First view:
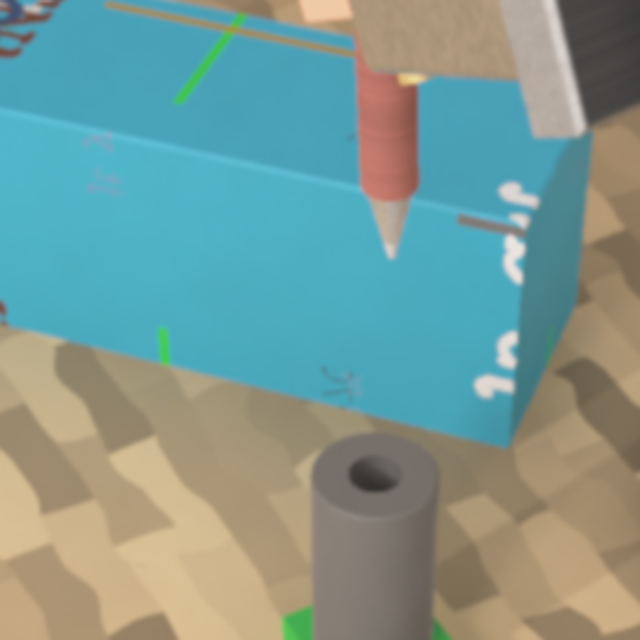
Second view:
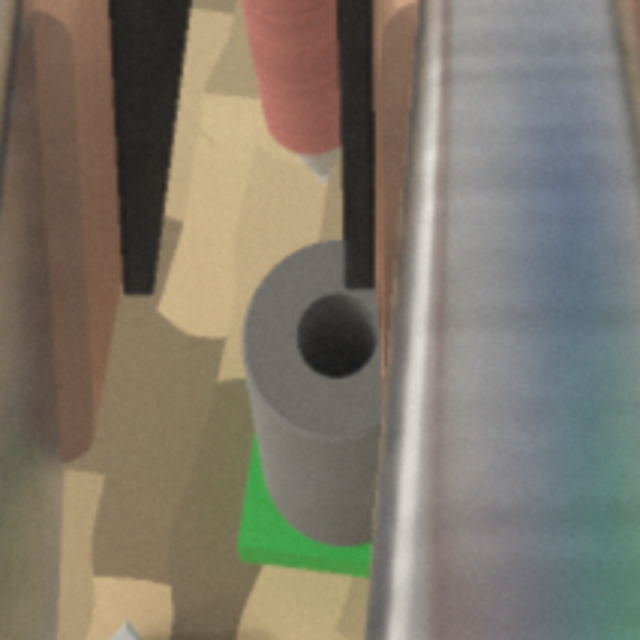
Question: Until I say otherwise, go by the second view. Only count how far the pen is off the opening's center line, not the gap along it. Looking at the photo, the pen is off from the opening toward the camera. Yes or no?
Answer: Yes
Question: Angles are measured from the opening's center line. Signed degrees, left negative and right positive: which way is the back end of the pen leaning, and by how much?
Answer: -2°
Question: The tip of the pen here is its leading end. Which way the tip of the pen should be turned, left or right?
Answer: It should be turned to the left.
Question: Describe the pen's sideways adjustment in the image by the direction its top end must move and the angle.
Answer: Right, 2°
